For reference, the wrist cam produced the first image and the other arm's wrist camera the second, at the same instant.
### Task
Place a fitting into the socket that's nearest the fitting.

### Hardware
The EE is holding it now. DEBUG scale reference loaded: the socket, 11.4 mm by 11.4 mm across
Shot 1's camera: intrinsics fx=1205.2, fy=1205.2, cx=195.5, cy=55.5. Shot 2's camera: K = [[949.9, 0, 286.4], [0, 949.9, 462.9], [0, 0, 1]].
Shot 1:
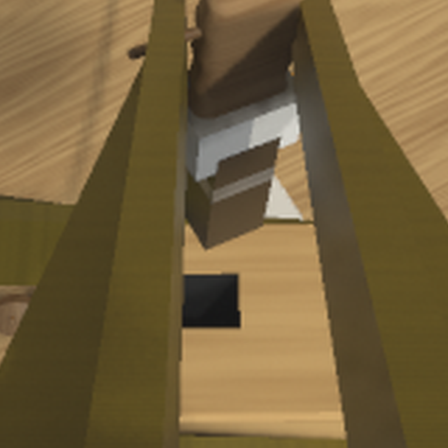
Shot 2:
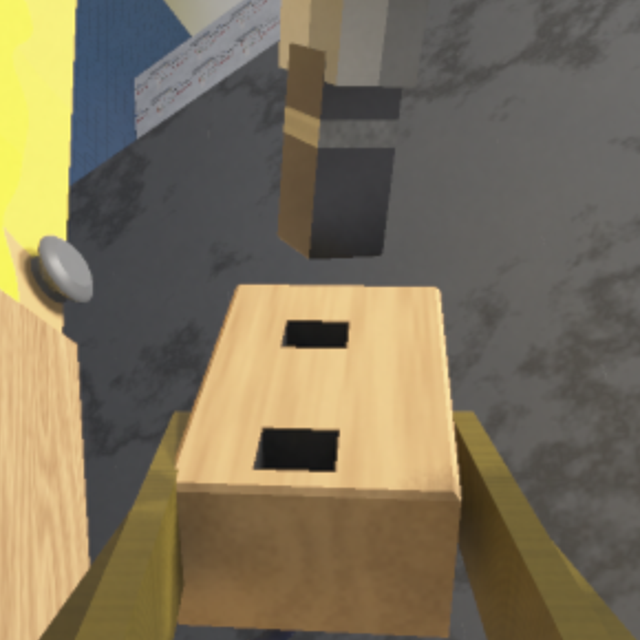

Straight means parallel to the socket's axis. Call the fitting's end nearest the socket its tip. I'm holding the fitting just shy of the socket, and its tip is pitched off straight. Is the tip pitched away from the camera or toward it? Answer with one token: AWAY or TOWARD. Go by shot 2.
TOWARD
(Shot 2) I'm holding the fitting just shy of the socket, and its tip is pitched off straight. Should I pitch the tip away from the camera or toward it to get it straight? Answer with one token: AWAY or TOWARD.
AWAY
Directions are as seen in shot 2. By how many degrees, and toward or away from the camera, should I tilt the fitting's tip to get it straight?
5 degrees, away from the camera.
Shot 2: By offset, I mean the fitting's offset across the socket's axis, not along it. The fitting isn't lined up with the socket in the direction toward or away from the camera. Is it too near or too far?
Too far
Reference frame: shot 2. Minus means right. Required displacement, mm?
4.4 mm
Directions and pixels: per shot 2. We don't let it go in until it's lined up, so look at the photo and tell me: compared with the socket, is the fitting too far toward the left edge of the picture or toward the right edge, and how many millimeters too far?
Toward the right edge, 4.4 mm
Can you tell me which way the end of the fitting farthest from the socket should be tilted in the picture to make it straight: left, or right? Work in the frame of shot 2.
Left
